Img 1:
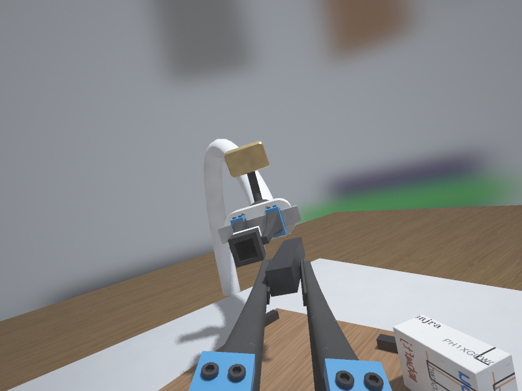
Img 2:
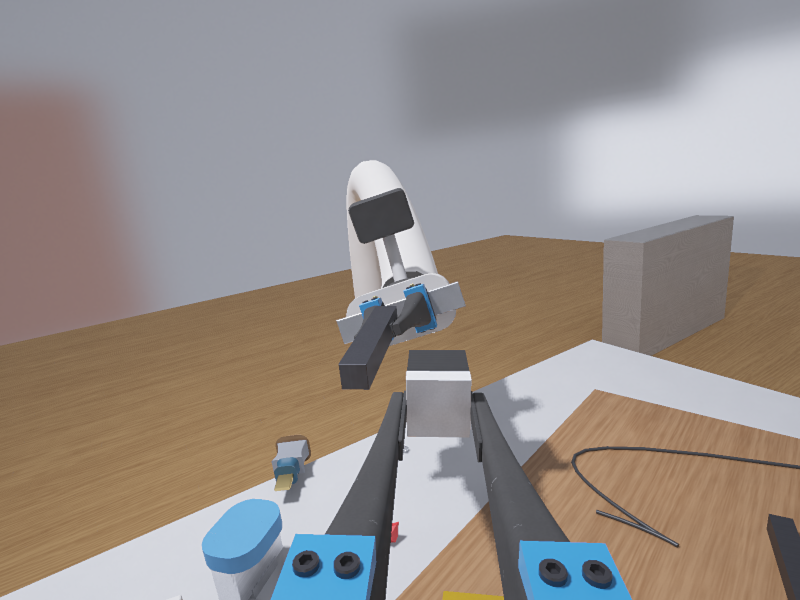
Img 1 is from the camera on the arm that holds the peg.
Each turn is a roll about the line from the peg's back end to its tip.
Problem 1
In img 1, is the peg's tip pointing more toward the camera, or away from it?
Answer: away
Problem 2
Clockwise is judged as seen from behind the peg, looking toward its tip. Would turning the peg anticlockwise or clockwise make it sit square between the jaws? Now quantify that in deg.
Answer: clockwise, 15 degrees
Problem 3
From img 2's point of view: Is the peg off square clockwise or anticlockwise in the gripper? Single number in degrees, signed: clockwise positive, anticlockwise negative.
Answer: +15
